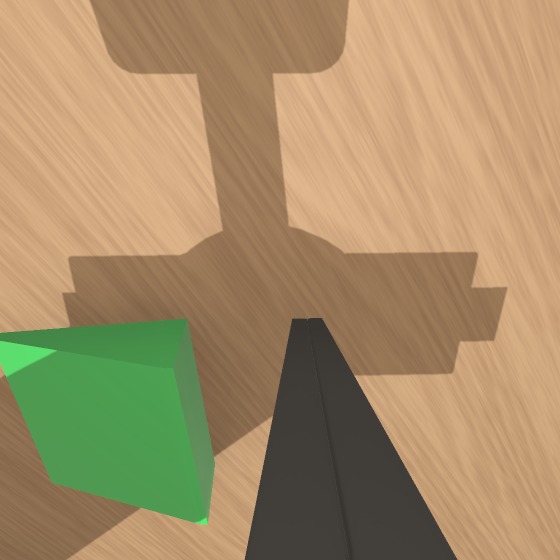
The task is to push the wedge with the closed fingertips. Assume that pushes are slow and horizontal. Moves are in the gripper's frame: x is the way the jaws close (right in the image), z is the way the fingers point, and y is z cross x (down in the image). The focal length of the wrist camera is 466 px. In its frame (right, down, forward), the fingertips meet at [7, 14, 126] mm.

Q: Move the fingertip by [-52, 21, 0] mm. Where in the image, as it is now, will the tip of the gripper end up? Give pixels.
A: [125, 396]

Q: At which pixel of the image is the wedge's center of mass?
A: [131, 420]

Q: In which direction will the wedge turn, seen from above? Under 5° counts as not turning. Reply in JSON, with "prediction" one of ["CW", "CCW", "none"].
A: {"prediction": "CCW"}
